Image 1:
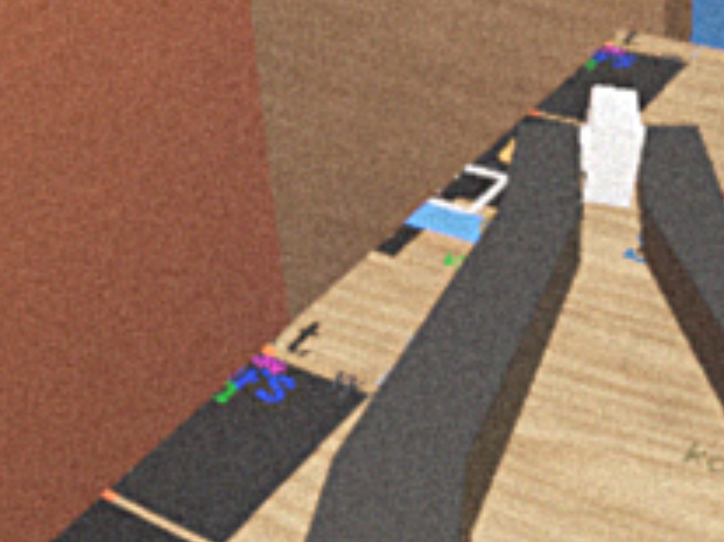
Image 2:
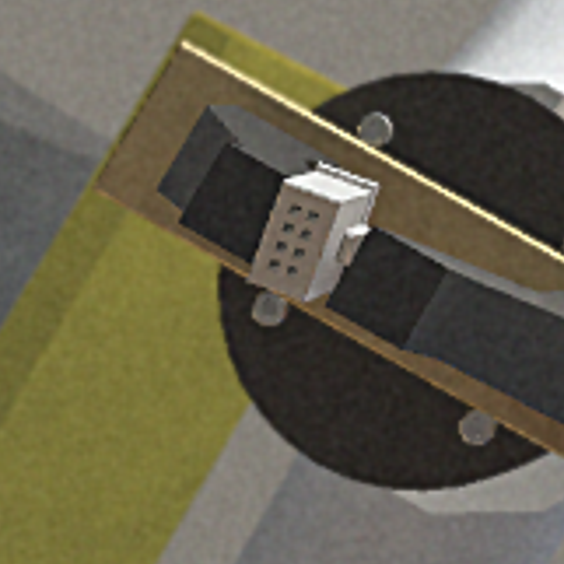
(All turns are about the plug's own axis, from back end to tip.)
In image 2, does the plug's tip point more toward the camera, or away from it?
Toward
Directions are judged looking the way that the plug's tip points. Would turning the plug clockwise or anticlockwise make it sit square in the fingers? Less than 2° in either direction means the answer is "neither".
Anticlockwise
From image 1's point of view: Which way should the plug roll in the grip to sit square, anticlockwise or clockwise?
Anticlockwise
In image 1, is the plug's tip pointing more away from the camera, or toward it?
Away
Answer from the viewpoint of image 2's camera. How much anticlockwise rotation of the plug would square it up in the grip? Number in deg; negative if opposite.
-9
